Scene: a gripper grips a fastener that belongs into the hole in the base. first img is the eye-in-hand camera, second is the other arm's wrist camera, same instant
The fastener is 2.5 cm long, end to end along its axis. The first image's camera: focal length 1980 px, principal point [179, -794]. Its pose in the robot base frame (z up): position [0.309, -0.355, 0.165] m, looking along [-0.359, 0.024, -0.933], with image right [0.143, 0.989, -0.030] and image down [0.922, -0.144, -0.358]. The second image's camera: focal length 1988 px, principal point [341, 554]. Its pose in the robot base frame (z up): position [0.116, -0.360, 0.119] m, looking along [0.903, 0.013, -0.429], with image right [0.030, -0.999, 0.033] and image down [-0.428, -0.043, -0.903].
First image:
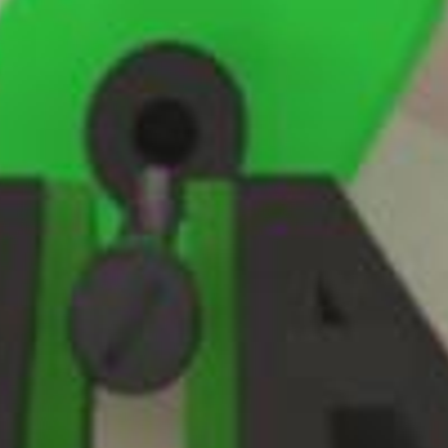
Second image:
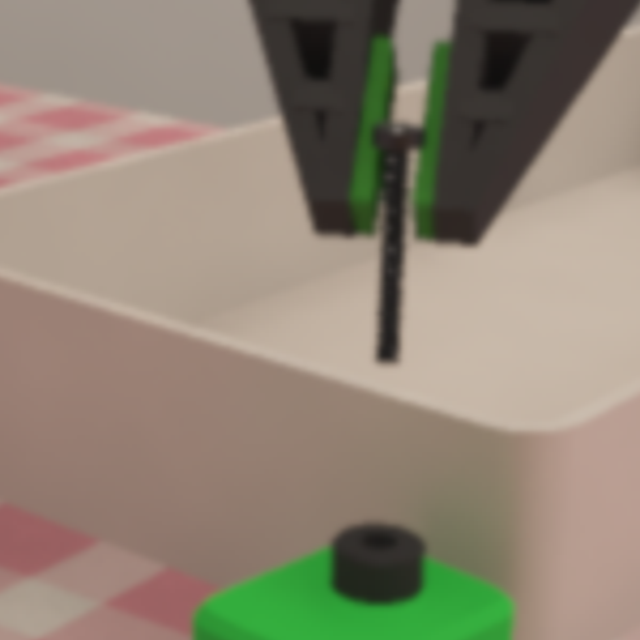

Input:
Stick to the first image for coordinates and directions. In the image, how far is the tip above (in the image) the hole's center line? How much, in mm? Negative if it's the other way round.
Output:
-1.5
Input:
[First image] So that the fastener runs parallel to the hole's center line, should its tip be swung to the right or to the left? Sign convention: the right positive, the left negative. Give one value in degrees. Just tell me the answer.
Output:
0
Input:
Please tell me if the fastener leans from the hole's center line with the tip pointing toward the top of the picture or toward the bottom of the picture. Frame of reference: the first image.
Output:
up
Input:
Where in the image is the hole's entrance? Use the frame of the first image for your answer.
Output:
[165, 133]
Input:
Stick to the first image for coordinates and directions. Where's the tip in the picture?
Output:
[154, 196]
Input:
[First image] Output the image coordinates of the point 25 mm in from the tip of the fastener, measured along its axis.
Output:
[134, 319]
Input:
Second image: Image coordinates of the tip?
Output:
[387, 362]
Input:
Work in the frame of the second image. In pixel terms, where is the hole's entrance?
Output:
[378, 541]
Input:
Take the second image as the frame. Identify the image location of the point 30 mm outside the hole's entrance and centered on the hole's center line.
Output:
[390, 285]
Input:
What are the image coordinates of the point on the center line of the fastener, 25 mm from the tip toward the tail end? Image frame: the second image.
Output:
[399, 129]
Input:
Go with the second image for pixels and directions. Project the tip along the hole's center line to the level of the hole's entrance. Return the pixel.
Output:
[379, 535]
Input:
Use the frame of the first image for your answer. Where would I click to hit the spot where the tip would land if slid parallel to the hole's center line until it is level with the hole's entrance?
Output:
[167, 159]
